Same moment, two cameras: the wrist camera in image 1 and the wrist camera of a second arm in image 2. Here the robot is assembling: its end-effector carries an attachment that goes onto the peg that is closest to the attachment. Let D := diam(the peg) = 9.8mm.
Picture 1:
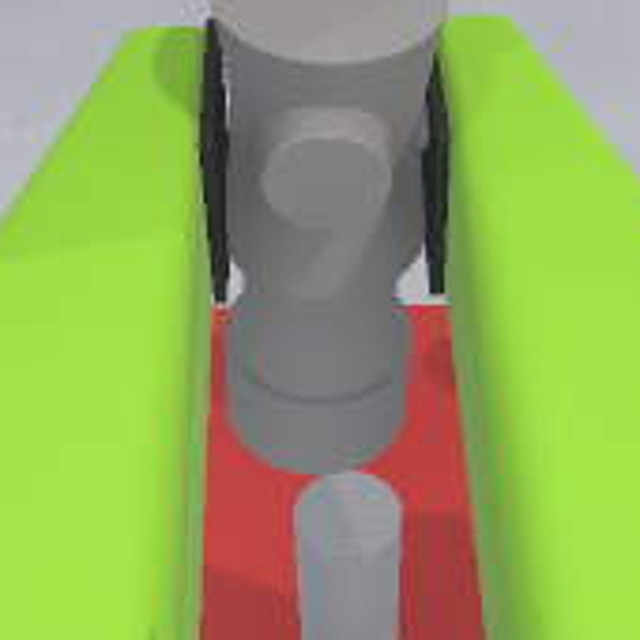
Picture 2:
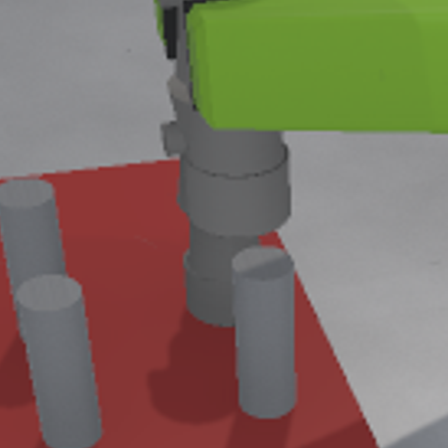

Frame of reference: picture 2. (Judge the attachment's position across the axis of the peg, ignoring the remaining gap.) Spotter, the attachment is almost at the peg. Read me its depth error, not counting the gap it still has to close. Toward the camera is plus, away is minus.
+3 mm
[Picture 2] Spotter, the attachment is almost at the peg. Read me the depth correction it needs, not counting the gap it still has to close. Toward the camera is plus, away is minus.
-3 mm
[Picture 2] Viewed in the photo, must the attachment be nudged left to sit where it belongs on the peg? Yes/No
No
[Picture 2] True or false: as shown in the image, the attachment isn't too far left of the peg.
False
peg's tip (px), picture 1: (347, 514)
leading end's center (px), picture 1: (316, 405)
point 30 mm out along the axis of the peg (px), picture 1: (344, 288)
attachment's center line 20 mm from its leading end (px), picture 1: (321, 242)
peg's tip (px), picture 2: (262, 263)
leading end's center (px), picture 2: (240, 213)
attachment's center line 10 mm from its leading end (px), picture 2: (236, 151)
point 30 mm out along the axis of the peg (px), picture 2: (256, 84)
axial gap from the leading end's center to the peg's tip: 11 mm
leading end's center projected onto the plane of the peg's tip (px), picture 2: (243, 275)
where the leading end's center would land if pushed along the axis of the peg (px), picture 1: (318, 479)
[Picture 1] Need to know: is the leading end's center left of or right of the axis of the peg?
left
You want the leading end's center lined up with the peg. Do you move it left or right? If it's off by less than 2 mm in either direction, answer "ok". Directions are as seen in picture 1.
right
